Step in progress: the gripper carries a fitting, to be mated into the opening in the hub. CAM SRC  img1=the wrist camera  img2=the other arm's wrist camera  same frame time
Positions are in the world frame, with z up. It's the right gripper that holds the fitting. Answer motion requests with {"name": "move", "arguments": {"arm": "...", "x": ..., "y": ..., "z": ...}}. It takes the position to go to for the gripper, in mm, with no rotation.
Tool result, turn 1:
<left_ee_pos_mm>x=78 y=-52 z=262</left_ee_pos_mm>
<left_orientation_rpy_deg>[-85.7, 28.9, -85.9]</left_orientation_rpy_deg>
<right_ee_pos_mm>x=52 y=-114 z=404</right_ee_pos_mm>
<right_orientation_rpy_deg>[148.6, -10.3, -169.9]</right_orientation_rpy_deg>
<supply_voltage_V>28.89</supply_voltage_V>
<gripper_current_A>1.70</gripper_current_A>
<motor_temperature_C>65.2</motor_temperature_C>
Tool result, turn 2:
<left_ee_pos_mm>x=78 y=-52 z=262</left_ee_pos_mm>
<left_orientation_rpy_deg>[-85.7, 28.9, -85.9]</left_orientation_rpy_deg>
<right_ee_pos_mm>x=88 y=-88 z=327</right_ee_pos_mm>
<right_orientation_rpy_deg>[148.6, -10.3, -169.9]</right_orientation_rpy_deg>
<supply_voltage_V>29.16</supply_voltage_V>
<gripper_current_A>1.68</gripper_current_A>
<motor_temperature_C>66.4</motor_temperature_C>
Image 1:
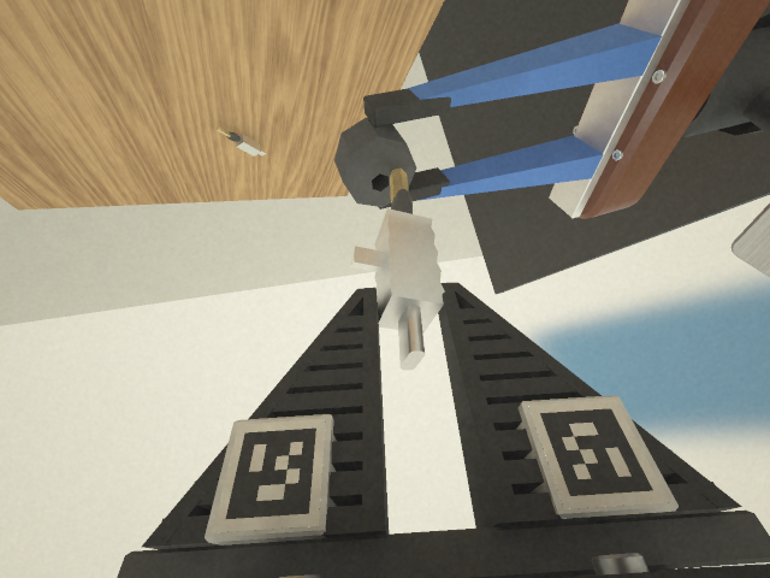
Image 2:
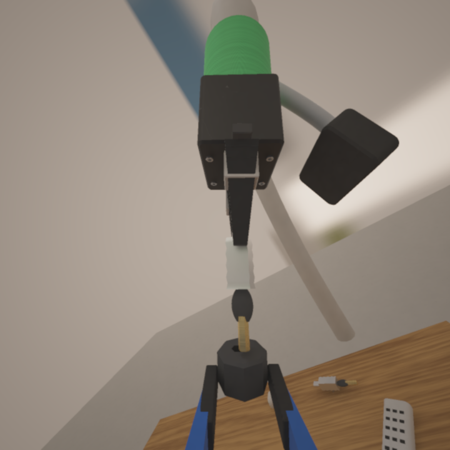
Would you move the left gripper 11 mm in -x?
{"name": "move", "arguments": {"arm": "left", "x": 67, "y": -52, "z": 262}}
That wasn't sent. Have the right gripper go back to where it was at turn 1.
{"name": "move", "arguments": {"arm": "right", "x": 52, "y": -114, "z": 404}}
